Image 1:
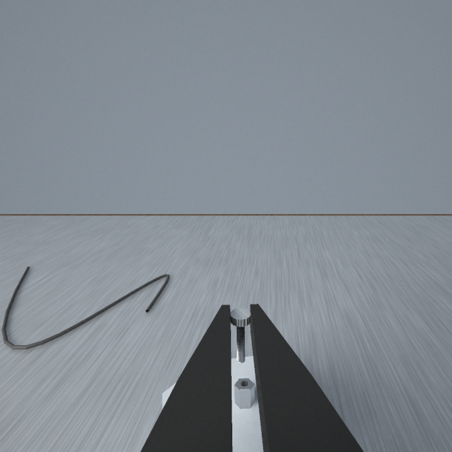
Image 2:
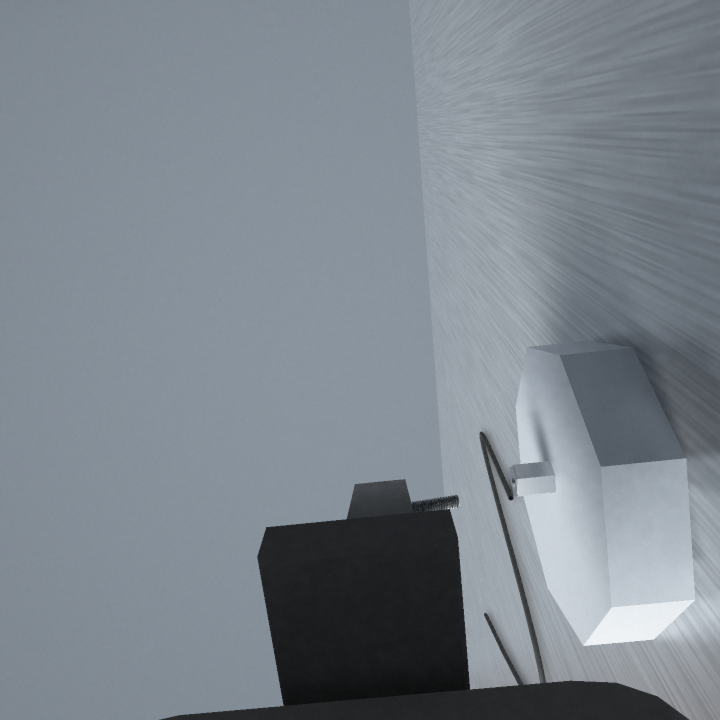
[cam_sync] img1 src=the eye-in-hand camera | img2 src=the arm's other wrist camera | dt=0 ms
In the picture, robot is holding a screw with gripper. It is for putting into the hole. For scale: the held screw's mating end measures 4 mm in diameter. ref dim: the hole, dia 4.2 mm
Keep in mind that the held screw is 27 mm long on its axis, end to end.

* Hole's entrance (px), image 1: (244,383)
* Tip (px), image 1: (240,360)
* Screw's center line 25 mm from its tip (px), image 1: (240,316)
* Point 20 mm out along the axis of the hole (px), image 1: (243,348)
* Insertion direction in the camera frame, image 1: [0.03, 0.97, 0.25]
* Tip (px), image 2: (458,501)
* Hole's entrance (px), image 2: (513,480)
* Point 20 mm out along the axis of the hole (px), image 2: (446,487)
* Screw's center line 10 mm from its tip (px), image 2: (424,506)
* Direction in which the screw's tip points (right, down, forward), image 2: [0.99, -0.13, 0.08]
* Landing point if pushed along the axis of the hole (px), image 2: (518,495)
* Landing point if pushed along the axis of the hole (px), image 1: (241,391)
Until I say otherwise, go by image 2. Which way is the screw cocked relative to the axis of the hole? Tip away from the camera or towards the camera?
Away
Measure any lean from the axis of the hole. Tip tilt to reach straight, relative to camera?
6° toward the camera.
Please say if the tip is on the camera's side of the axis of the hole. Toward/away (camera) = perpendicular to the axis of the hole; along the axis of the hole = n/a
Yes
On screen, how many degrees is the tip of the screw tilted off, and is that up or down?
3°, up
